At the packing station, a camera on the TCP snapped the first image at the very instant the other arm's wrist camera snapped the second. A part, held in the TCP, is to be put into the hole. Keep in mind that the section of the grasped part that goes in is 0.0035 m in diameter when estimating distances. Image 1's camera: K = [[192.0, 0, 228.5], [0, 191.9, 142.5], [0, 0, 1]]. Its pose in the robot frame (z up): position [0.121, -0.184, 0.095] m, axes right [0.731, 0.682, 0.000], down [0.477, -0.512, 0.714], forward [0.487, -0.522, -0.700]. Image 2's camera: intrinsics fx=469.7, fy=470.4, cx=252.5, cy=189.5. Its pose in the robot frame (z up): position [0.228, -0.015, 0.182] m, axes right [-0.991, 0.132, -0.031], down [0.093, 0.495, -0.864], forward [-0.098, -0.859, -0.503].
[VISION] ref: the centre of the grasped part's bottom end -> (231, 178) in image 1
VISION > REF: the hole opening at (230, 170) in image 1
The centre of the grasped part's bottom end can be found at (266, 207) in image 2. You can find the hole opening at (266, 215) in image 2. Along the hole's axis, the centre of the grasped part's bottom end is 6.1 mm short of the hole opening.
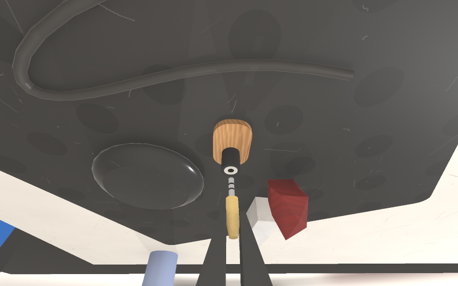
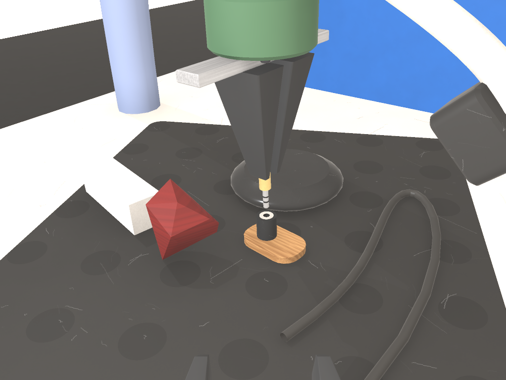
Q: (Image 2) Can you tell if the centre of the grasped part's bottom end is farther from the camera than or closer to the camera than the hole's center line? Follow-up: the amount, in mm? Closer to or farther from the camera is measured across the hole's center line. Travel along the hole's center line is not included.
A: Closer, 0.1 mm
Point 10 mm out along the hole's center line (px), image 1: (230, 183)
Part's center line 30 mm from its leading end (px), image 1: (233, 226)
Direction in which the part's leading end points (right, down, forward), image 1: [-0.03, -0.72, 0.69]
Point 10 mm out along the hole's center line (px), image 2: (266, 201)
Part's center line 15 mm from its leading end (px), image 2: (265, 186)
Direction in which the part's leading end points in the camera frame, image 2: [0.06, 0.86, 0.51]
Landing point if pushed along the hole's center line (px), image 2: (266, 215)
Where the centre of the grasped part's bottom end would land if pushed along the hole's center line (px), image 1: (231, 170)
